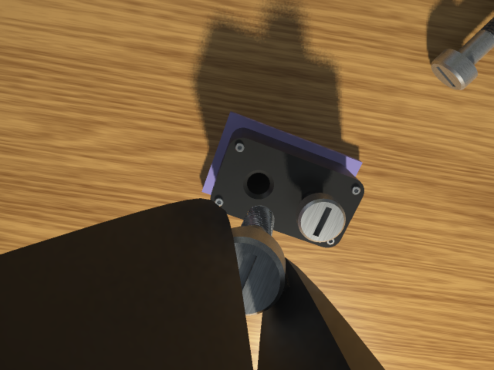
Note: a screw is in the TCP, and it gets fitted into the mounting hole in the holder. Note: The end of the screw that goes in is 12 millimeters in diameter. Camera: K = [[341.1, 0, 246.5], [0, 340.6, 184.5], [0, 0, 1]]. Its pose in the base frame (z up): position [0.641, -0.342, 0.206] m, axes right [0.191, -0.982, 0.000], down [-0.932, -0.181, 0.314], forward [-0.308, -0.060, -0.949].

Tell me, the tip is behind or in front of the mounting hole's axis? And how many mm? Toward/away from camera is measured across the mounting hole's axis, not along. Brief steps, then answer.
Tip at [260, 218], mounting hole at [258, 184]
Gap along the axis ≈ 41.7 mm
Pushed straight in, it lands at [257, 186]
Its miss has a component of 1.3 px away from the viewer
Scale that way ≈ 1.8 px/mm
Offset = 1.3 / 1.8 = 0.7 mm
Final answer: behind, 0.7 mm

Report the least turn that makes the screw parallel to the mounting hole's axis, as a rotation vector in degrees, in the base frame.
[9, -5, 0]

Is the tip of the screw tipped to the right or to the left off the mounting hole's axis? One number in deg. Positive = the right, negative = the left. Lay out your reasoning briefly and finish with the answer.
Tip at [260, 218]
50 mm back along its center line: [242, 274]
If it were straight, that would be at [267, 293]
The difference has a component of 22.5 px to the left
At about 3.7 px/mm, that's 22.5 / 3.7 = 6.1 mm
Its tail end leans asin(6.1 / 50) = 7° that way, so its tip points to the right
Final answer: 7

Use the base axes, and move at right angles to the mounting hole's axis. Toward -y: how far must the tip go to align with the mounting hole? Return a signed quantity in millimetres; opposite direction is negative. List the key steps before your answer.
Move to the right ≈ 0.7 mm, along [0.29, -0.96, 0.00]
Move away from the viewer ≈ -0.7 mm, along [-0.96, -0.29, 0.00]
y: 0.7 × -0.96 + -0.7 × -0.29 = -0.5 mm
Final answer: 0.5

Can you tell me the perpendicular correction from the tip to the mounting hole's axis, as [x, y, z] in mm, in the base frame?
[0.9, -0.5, 0.0]

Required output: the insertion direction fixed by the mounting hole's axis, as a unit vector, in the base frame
[0.00, 0.00, -1.00]

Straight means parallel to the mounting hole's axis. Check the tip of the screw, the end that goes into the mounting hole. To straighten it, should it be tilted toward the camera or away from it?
Toward the camera

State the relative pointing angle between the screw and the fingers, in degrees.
10°

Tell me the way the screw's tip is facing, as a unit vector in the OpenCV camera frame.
[0.13, -0.21, 0.97]

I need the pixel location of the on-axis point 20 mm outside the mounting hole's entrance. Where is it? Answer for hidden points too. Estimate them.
[259, 198]
